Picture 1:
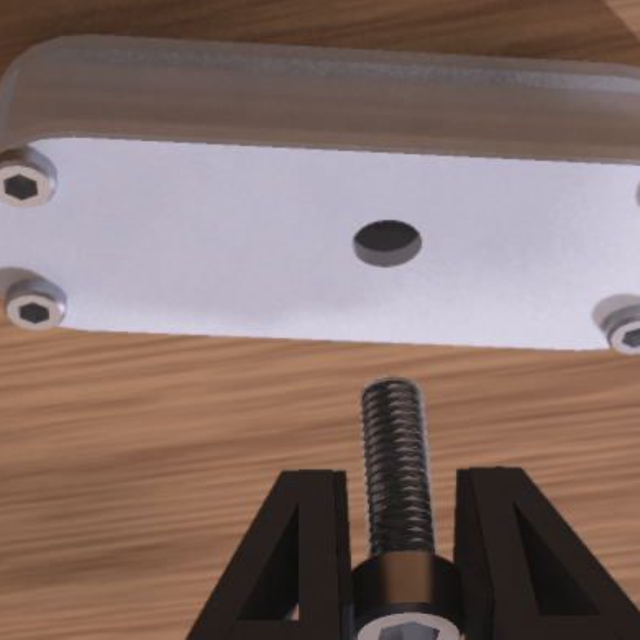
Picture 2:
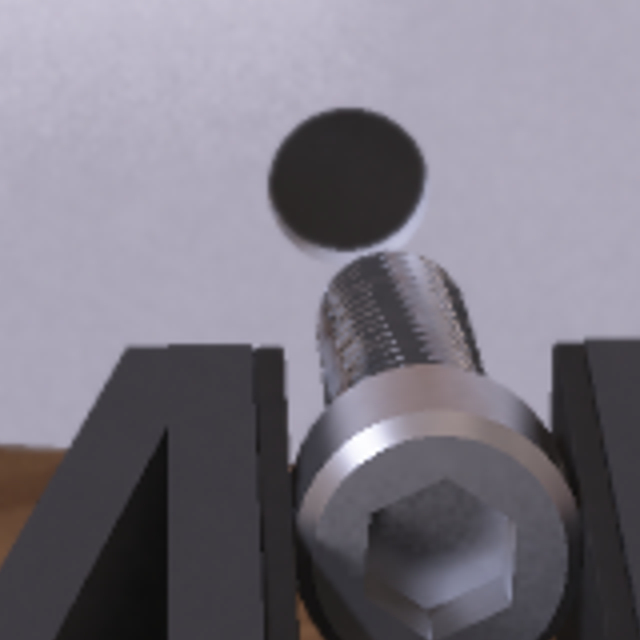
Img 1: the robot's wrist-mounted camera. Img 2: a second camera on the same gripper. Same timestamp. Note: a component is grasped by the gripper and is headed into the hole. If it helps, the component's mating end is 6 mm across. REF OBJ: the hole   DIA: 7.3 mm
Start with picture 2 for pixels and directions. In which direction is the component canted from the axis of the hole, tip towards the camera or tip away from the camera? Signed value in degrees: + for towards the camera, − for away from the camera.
0

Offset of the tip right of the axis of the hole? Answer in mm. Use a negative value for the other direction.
0.6
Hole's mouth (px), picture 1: x=387, y=243
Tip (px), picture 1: x=391, y=393
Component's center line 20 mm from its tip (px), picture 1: x=405, y=596
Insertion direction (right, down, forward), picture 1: [-0.01, -0.69, 0.73]
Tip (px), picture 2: x=390, y=320
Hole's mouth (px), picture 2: x=348, y=186
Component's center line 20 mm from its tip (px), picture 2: x=431, y=517
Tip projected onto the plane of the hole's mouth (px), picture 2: x=363, y=187
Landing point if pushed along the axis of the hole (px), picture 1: x=380, y=243

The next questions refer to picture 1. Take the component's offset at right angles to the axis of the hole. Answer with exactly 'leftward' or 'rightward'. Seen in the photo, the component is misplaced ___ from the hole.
leftward

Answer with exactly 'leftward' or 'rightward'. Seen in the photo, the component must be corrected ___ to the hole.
rightward
